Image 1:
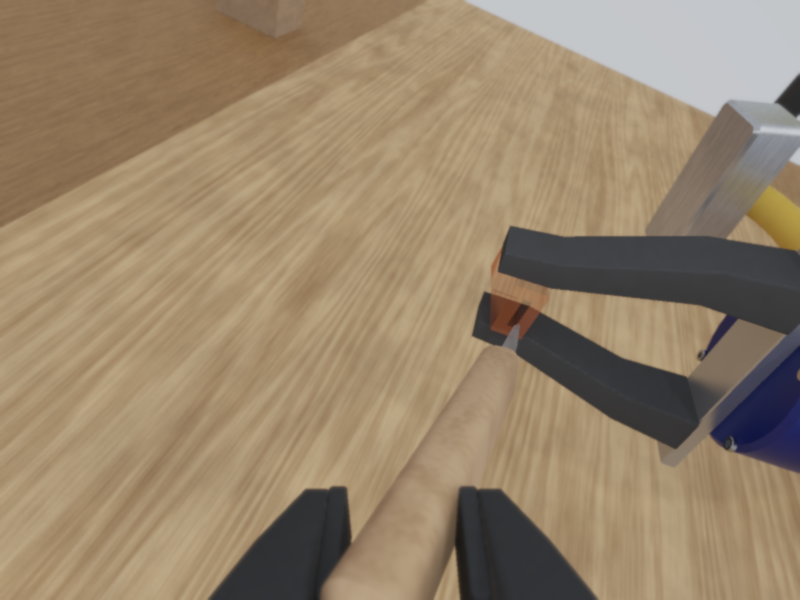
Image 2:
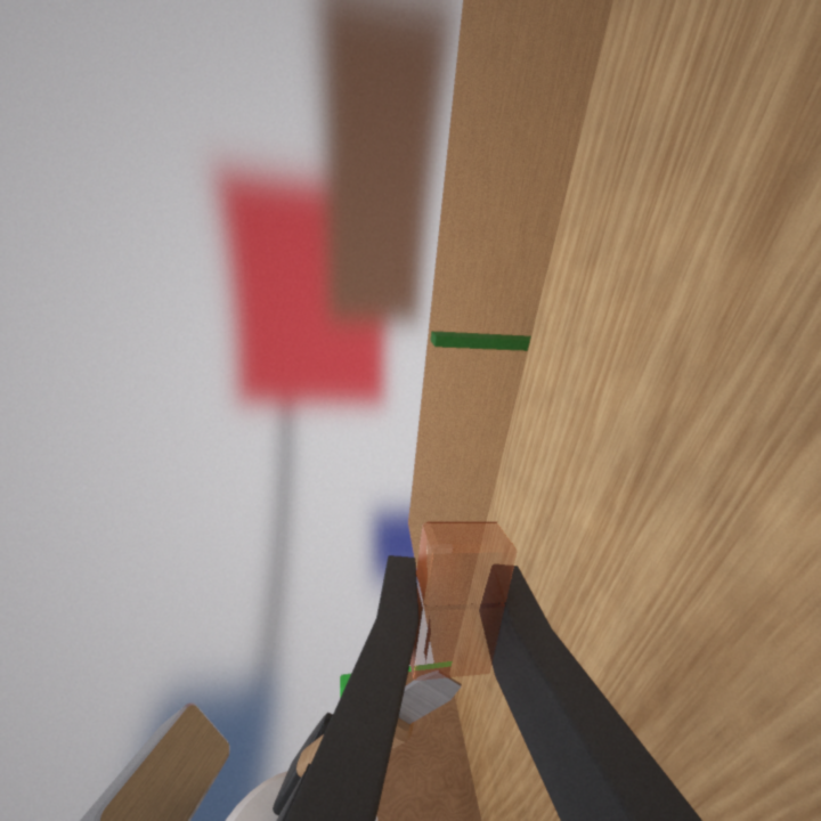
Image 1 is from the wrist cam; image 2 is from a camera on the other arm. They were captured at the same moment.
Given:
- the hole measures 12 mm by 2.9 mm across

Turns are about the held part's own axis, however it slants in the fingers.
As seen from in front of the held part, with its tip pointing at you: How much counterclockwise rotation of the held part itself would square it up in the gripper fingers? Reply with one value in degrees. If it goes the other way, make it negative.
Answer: -4
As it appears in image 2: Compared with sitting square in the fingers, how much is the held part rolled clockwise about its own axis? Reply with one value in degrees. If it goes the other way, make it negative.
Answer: -4
